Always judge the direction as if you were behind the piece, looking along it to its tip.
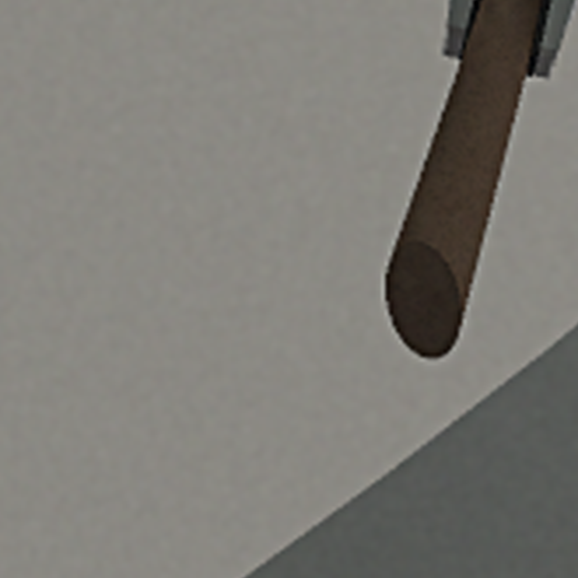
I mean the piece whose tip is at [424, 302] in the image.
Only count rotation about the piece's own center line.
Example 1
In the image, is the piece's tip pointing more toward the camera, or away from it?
Toward
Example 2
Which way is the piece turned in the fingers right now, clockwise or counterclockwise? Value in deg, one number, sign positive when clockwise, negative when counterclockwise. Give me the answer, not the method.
14
